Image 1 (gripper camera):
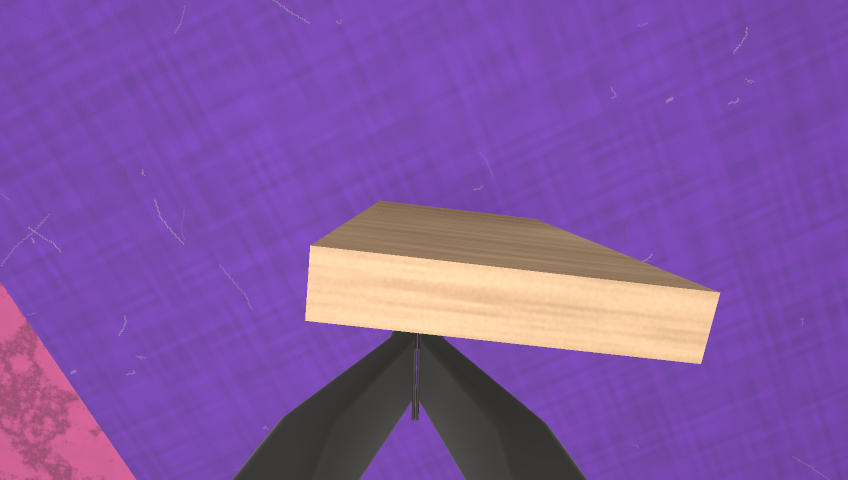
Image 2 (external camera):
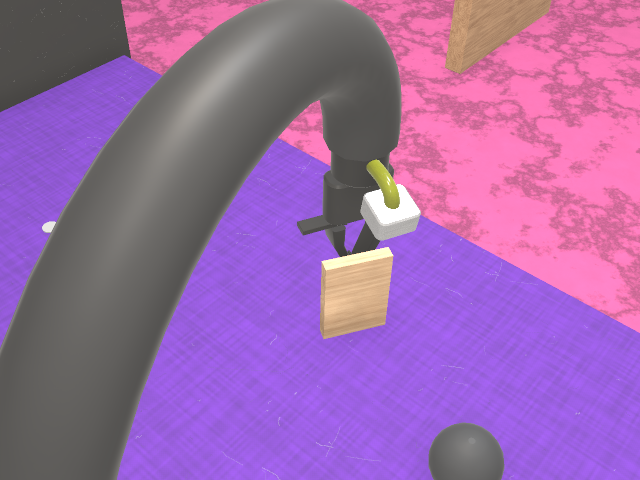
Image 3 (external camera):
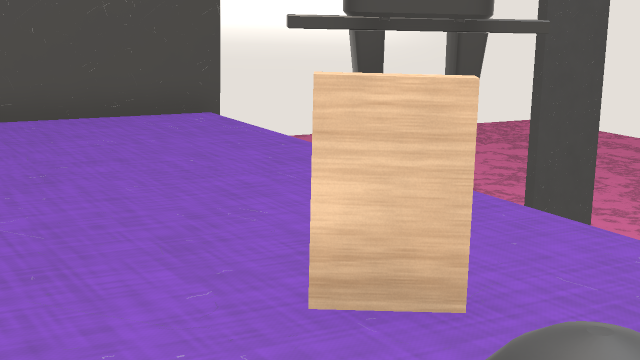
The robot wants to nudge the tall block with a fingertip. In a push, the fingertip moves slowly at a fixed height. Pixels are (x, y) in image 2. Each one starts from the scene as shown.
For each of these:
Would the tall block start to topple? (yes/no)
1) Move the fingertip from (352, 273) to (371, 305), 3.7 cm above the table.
yes
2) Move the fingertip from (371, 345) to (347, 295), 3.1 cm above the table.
yes
